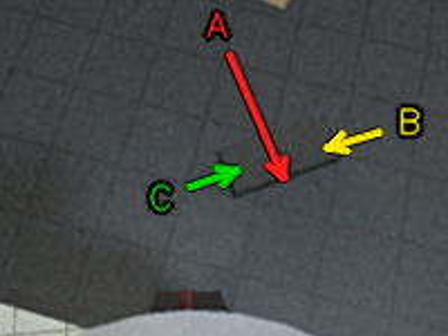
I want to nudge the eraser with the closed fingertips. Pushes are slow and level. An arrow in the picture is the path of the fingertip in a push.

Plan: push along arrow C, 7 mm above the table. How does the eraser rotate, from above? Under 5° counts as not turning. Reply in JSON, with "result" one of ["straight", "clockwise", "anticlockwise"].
{"result": "straight"}
